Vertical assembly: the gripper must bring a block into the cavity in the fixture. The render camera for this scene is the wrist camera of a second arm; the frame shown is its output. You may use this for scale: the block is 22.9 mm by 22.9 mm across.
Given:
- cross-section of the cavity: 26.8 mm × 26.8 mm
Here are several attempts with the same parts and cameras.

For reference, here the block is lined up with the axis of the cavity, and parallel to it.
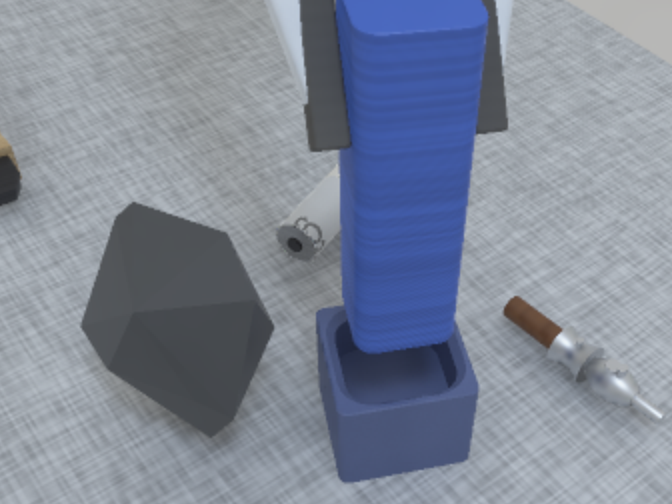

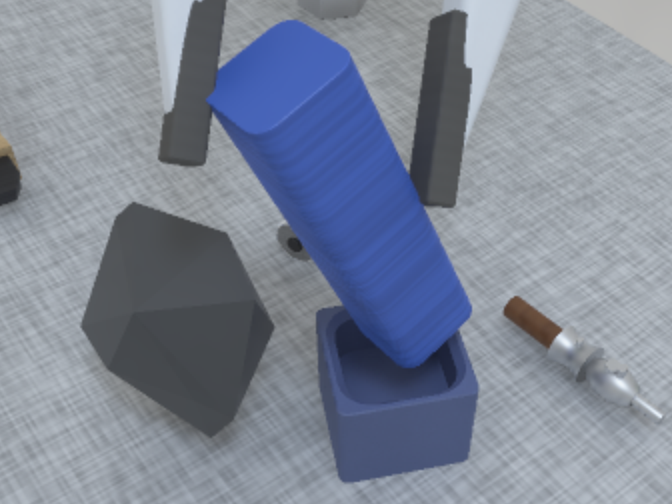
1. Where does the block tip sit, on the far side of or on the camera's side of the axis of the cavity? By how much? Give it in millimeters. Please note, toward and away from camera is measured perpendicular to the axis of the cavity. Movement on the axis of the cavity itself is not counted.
far side, 6.0 mm
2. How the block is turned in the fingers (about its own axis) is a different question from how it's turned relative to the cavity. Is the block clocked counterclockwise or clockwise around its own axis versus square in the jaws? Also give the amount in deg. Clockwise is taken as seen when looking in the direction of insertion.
counterclockwise, 28°
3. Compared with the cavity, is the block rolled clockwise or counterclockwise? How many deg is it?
counterclockwise, 26°
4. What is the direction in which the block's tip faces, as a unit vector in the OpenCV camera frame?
[0.29, 0.56, 0.77]

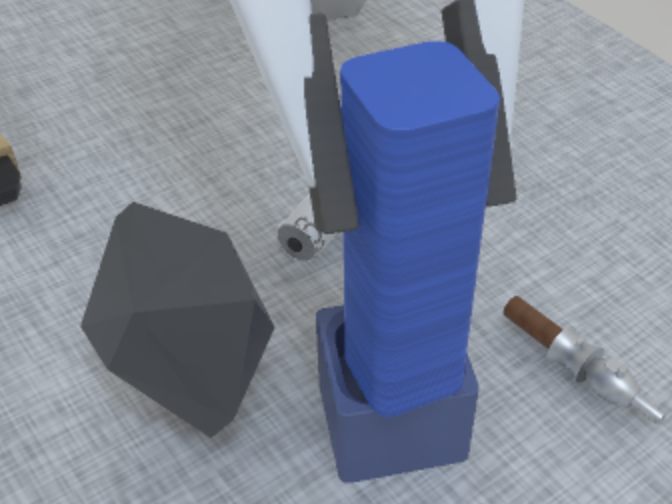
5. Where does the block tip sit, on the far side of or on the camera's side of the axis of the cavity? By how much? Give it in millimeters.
camera's side, 6.9 mm
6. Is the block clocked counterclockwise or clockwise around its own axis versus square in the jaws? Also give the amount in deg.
counterclockwise, 9°
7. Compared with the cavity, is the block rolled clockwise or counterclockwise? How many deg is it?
counterclockwise, 12°
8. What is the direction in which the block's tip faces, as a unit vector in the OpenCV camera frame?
[-0.06, 0.69, 0.72]

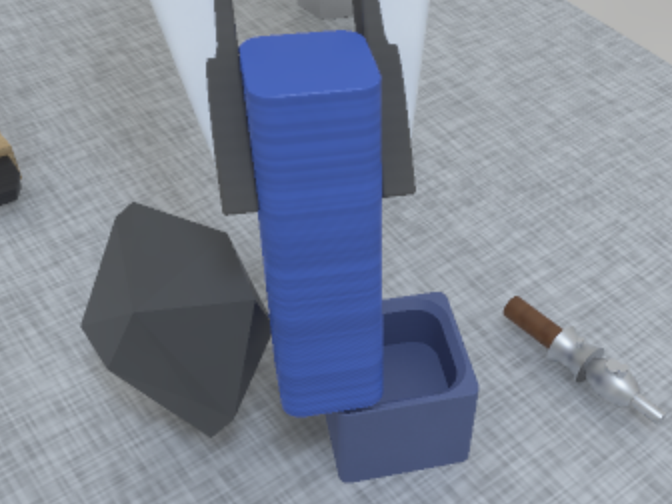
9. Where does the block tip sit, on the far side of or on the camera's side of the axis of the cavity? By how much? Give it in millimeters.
camera's side, 9.2 mm
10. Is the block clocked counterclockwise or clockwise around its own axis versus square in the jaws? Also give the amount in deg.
0°
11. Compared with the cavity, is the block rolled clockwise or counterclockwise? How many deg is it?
clockwise, 1°
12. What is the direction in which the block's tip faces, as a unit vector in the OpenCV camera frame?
[-0.03, 0.76, 0.65]

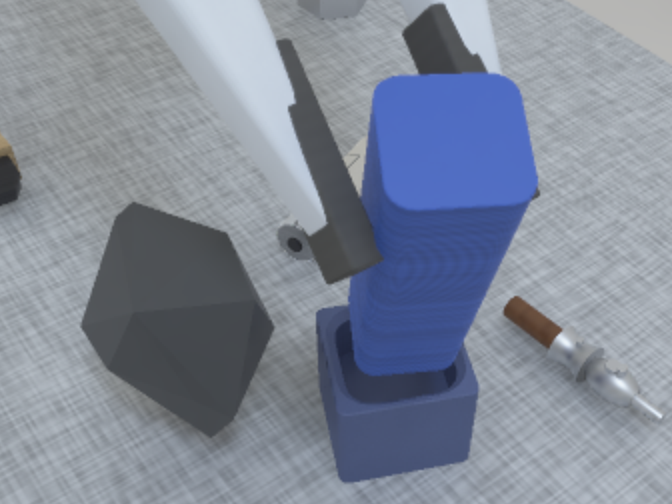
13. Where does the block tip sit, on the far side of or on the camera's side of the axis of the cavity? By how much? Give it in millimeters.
camera's side, 4.8 mm
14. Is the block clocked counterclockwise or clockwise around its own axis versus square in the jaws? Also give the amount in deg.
clockwise, 25°
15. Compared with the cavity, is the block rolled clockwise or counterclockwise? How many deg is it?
clockwise, 5°
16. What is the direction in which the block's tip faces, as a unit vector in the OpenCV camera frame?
[-0.13, 0.38, 0.91]

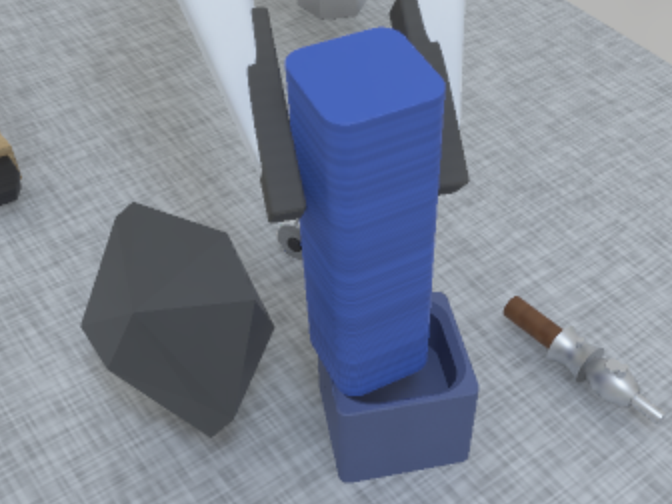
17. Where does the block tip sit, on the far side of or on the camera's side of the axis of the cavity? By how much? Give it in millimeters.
camera's side, 1.3 mm
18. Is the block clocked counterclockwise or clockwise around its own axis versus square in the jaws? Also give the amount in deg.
counterclockwise, 12°
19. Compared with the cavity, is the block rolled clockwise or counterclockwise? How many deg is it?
counterclockwise, 15°
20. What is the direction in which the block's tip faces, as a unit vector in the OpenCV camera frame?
[-0.05, 0.65, 0.76]

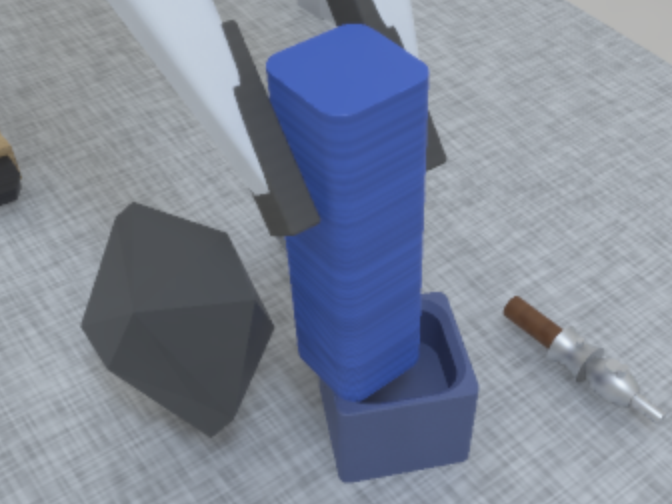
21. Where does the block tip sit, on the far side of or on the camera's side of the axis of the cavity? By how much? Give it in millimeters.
camera's side, 2.2 mm
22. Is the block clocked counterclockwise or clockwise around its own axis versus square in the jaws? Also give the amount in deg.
counterclockwise, 3°
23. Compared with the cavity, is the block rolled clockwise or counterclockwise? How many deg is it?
counterclockwise, 27°
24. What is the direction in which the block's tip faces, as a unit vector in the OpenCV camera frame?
[-0.04, 0.68, 0.73]

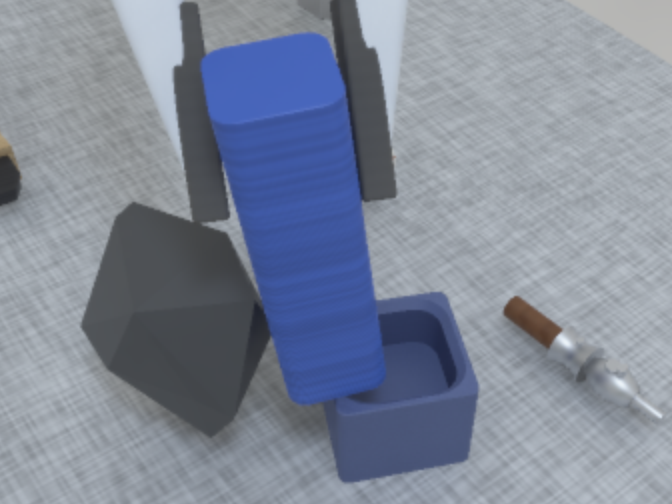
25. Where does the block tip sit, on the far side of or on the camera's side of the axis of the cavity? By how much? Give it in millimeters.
camera's side, 4.4 mm
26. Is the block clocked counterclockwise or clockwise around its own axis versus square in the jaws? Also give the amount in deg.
0°
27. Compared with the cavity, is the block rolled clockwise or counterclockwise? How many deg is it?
counterclockwise, 1°
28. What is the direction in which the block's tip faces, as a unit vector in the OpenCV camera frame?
[0.05, 0.67, 0.74]
